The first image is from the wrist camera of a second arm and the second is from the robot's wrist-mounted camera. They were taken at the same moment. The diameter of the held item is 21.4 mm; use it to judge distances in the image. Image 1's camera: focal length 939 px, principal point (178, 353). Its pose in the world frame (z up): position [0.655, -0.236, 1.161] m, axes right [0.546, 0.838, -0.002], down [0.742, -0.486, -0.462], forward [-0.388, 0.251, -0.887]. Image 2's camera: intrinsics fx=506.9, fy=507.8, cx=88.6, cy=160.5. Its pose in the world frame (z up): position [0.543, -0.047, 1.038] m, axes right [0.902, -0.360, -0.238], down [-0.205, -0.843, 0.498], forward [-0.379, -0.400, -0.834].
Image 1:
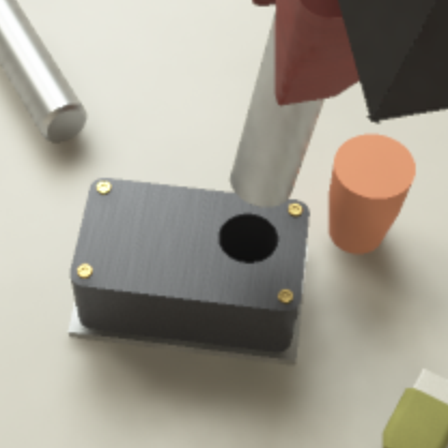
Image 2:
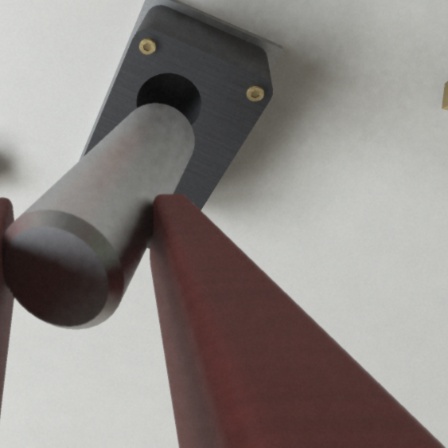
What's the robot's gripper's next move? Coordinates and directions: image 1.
Swing the held item's tail end 8° left and 9° closer to the camera, pivoting on its tip. Shift the held item 2 mm left and 1 mm closer to the camera. Then slide it straight in.
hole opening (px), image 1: (248, 238)
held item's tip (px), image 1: (259, 187)
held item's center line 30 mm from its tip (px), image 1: (281, 118)
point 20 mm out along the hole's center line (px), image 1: (252, 205)
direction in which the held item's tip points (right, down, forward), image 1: [-0.15, 0.57, 0.81]
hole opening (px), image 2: (168, 103)
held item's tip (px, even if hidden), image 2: (158, 138)
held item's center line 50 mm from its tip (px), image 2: (105, 208)
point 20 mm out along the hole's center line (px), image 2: (161, 130)
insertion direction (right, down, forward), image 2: [0.24, -0.50, 0.83]
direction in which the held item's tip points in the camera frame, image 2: [0.33, -0.32, 0.89]
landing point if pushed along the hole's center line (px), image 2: (169, 98)
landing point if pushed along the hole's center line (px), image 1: (253, 237)
